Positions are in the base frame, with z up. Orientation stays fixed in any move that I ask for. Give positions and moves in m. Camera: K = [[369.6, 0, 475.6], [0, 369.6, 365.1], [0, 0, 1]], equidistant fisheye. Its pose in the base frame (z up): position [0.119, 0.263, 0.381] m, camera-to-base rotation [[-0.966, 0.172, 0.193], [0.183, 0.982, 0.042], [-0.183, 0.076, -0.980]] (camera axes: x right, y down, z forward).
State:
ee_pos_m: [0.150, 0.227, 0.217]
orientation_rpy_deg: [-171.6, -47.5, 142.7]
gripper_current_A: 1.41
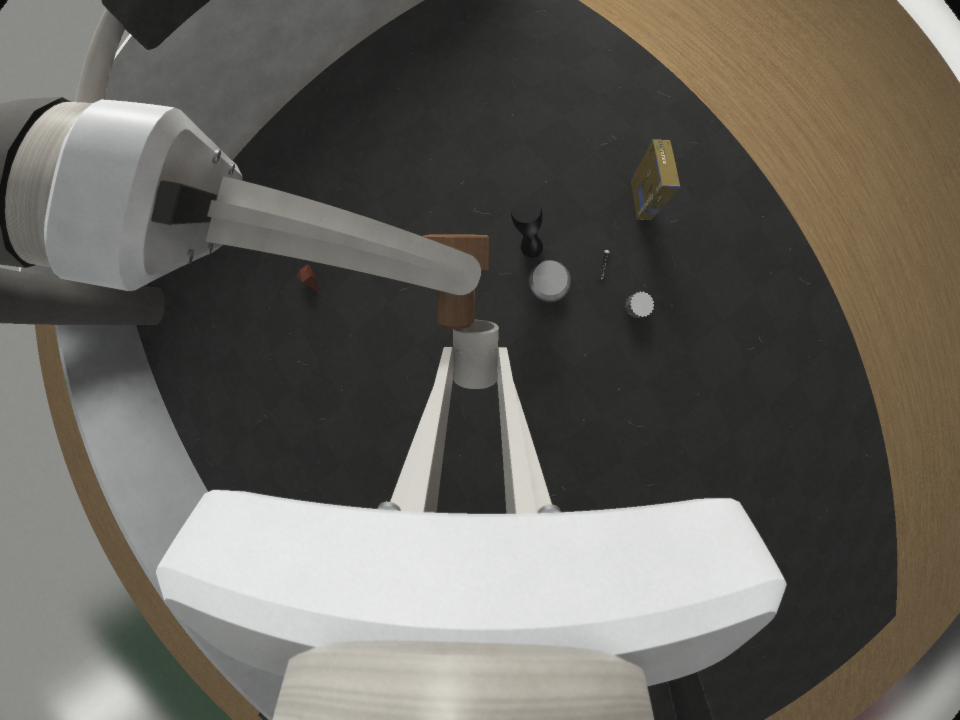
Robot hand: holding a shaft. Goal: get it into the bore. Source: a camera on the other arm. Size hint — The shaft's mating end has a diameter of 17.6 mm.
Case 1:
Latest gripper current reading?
1.41 A

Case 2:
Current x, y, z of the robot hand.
[0.150, 0.227, 0.217]
